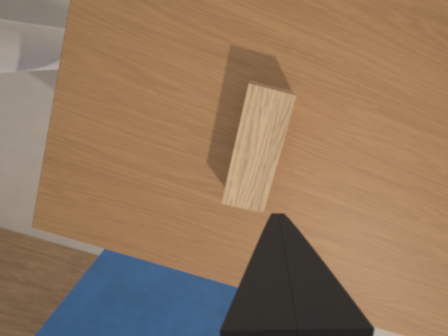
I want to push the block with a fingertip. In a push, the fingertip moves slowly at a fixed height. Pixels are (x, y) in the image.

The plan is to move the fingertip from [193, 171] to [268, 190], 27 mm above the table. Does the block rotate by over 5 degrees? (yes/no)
yes

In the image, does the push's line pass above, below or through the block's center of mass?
Below it

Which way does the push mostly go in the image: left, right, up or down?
right
